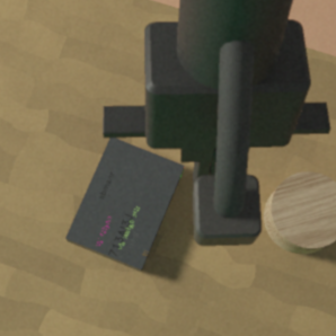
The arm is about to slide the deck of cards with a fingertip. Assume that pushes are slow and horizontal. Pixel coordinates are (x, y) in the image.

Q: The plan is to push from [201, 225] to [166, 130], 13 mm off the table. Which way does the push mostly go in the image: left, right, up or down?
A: up

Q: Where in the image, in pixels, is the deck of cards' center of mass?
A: [125, 203]

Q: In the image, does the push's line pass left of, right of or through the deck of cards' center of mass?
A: Right of it

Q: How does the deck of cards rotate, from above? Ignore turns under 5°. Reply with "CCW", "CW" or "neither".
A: CCW
